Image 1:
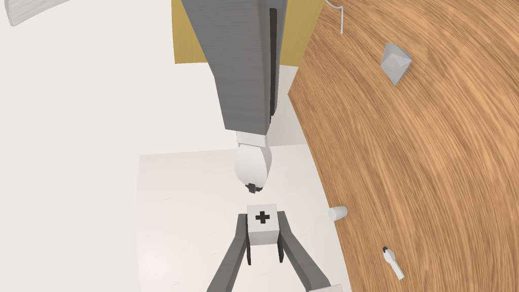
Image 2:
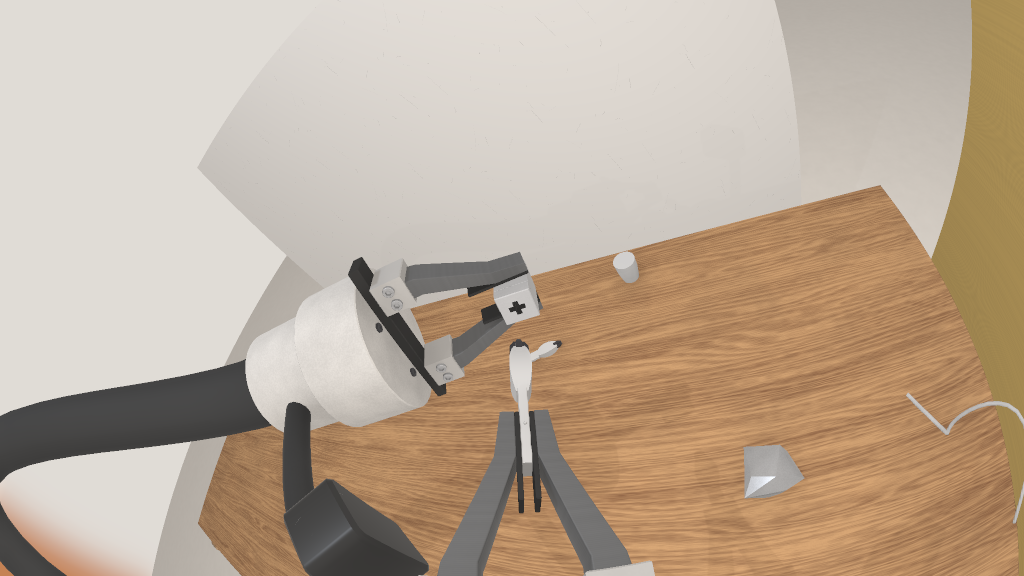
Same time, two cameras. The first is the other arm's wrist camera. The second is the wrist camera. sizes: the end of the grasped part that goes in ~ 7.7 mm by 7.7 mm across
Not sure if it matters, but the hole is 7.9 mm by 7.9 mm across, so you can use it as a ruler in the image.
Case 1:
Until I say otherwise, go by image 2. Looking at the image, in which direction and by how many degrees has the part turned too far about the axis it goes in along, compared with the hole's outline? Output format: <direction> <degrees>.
clockwise 19
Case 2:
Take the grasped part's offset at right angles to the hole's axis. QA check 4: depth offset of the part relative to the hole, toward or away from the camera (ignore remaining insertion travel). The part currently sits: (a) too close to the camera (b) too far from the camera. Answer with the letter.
a
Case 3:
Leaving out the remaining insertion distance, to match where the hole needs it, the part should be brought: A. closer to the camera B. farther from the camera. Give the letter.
B
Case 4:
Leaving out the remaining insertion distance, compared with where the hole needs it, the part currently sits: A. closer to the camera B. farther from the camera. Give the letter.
A
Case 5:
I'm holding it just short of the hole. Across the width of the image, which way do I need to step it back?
To the right.
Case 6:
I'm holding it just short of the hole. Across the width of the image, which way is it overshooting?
To the left.
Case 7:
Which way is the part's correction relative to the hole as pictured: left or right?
Right
